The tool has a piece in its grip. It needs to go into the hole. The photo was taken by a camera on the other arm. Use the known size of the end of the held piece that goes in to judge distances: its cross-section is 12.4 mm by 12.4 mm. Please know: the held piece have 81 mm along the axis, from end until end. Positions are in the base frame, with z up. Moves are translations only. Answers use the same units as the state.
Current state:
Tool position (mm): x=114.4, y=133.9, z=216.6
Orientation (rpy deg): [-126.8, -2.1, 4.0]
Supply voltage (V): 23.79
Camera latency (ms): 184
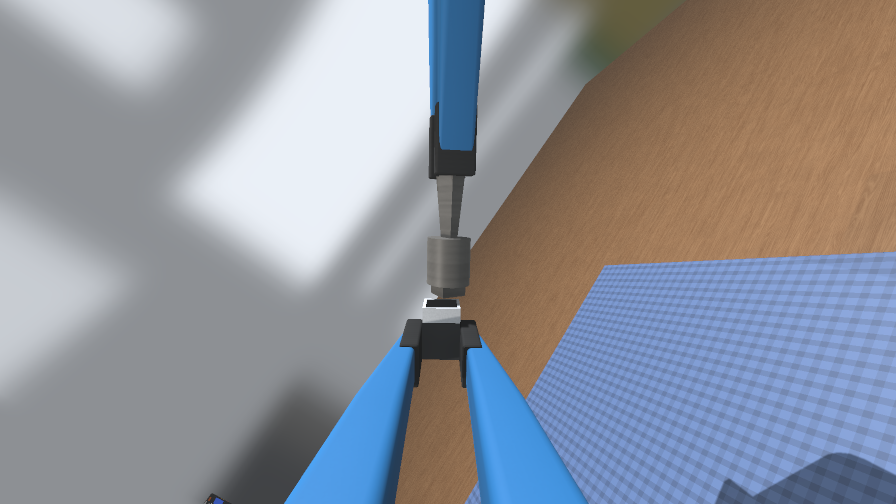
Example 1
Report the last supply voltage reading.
23.79 V
